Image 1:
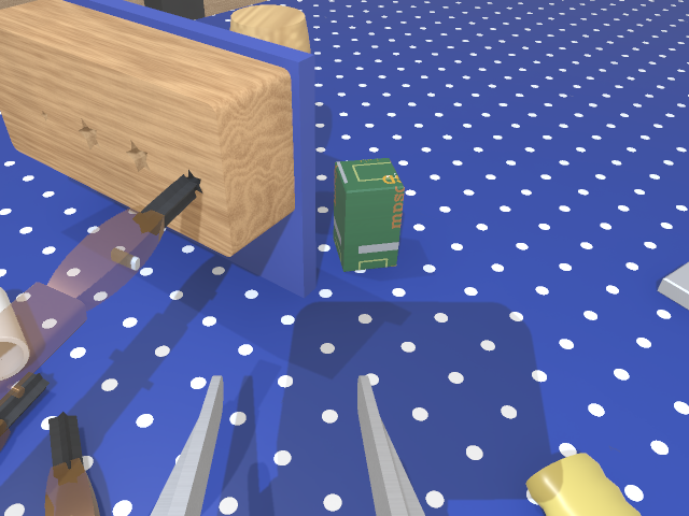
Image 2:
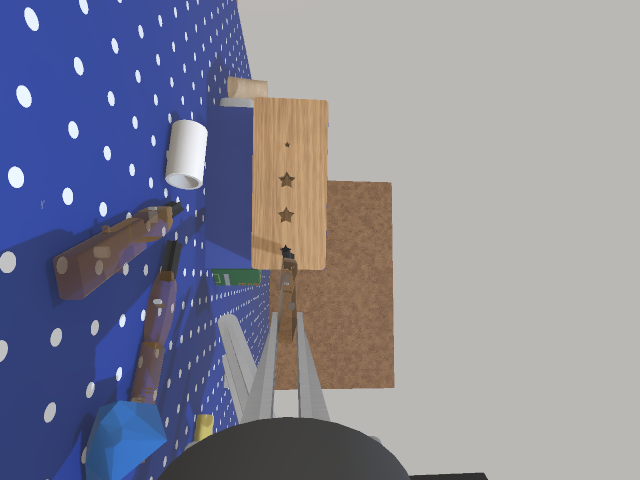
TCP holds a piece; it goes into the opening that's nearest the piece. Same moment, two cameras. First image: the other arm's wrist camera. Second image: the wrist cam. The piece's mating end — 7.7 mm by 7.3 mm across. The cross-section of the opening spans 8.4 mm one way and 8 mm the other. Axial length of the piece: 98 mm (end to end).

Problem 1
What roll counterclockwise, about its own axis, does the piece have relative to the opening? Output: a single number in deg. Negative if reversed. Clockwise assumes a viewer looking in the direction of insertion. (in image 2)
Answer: -11
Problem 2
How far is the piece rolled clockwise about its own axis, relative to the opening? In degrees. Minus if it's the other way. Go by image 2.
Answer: 11
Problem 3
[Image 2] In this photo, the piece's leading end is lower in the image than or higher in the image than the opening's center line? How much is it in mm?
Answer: Lower, 2 mm
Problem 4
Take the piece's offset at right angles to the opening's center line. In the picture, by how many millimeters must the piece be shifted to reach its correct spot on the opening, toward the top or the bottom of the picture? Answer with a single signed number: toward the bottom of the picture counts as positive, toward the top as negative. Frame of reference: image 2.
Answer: -2 mm
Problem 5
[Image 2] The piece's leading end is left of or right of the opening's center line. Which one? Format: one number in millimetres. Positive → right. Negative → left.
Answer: 2
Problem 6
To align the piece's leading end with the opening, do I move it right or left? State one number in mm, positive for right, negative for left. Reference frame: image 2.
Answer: -2
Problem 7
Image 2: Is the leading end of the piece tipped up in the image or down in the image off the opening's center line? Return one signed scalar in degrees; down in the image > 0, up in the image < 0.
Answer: -15
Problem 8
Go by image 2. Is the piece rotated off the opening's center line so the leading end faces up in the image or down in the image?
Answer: Up
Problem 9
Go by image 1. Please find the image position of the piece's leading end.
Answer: [187, 186]
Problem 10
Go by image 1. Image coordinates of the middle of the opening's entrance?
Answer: [193, 182]
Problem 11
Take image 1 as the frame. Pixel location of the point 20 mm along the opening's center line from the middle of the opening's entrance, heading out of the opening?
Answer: [140, 213]
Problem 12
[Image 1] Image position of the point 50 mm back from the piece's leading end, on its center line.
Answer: [69, 294]
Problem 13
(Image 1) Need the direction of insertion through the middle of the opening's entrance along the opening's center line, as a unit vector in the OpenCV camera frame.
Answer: [0.57, -0.51, 0.65]
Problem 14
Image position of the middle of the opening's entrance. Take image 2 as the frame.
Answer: [285, 250]
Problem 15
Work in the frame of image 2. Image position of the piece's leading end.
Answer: [288, 254]
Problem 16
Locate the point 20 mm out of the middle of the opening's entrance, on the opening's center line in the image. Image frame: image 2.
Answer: [285, 252]
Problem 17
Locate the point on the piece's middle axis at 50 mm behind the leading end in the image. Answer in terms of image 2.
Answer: [287, 284]
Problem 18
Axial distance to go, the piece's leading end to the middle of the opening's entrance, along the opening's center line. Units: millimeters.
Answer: 5 mm
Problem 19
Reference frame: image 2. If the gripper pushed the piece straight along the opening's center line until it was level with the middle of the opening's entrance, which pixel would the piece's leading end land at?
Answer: [288, 254]
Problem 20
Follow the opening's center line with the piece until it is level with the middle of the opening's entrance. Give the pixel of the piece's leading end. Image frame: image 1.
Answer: [198, 179]
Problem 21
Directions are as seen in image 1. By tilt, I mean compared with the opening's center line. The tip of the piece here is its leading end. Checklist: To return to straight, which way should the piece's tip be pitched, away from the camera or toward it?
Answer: The tip should be pitched 12° toward the camera.
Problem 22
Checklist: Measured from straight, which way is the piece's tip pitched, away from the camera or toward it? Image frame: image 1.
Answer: The tip is pitched 12° away from the camera.
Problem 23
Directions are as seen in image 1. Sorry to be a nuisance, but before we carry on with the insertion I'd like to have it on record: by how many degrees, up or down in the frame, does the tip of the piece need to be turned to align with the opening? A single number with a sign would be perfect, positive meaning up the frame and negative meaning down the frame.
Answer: -9°
